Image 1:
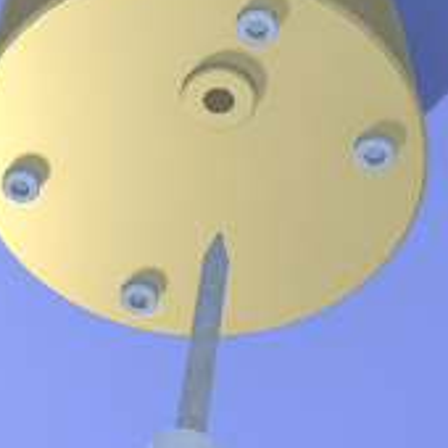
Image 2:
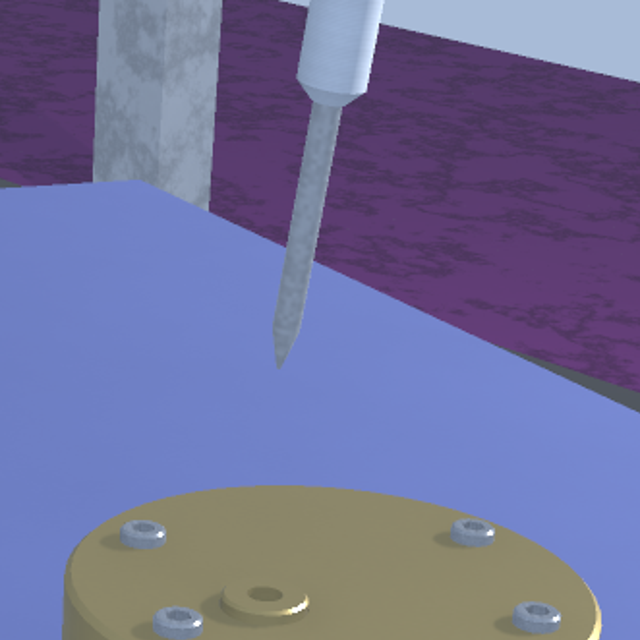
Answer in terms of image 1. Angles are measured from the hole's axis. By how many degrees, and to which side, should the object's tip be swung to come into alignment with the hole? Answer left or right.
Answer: 6.0 degrees, left
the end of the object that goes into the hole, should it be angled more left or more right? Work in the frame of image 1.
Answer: left
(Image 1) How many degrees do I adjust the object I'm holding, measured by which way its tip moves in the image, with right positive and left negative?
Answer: -6.0°
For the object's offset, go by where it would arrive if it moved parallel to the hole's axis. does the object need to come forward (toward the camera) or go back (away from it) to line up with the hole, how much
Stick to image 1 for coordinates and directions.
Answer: back, 1.3 mm
